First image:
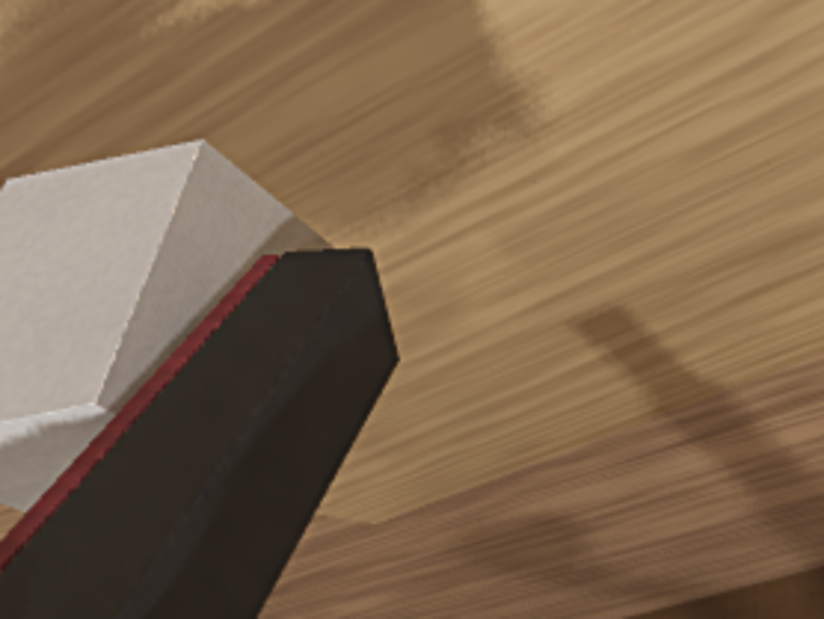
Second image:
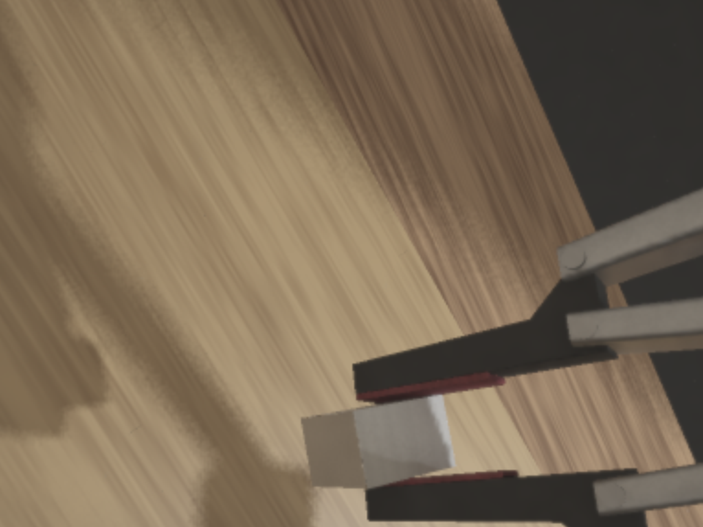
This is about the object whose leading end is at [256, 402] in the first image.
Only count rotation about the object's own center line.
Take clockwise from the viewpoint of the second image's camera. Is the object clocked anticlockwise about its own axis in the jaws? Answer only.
no
